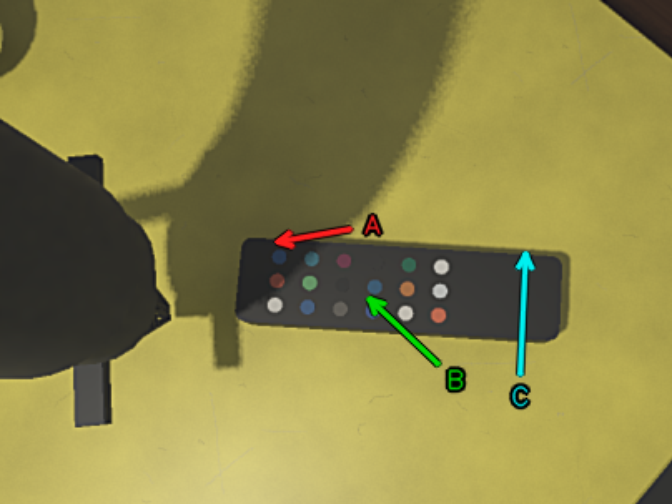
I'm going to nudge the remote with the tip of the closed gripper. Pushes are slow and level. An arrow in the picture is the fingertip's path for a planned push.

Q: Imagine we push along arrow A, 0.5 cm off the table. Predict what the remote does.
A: It slides along with almost no turn.
